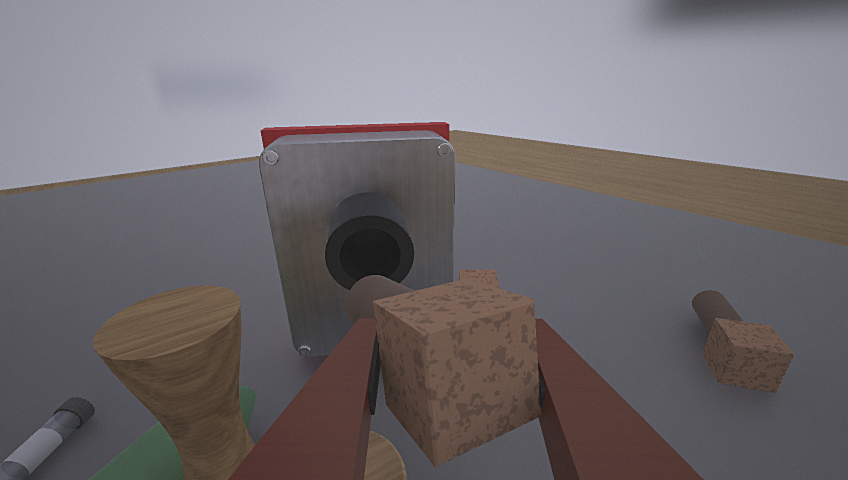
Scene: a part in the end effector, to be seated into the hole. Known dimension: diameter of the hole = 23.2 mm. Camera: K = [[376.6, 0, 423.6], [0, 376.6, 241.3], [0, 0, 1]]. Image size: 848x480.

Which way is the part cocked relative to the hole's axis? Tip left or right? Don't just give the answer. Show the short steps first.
Tip at (373, 302)
50 mm back along its center line: (452, 355)
If it were straight, that would be at (384, 431)
The difference has a component of 74.3 px right
At about 4.75 px/mm, that's 74.3 / 4.75 = 15.6 mm
Its back end leans asin(15.6 / 50) = 18° that way, so its tip points left
Final answer: left

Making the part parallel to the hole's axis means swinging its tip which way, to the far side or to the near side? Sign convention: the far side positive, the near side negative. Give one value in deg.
-17

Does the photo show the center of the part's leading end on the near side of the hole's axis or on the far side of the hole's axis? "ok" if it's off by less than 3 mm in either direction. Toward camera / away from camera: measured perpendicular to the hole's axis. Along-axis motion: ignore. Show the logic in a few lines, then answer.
Tip at (373, 302), hole at (370, 256)
Gap along the axis ≈ 24.2 mm
Pushed straight in, it lands at (370, 268)
Its miss has a component of 12.1 px to the far side
Scale that way ≈ 2.33 px/mm
Offset = 12.1 / 2.33 = 5.2 mm
Final answer: far side
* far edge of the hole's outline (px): (372, 282)
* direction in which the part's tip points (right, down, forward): [-0.45, -0.08, 0.89]
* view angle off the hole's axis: 26°
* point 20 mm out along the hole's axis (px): (372, 282)
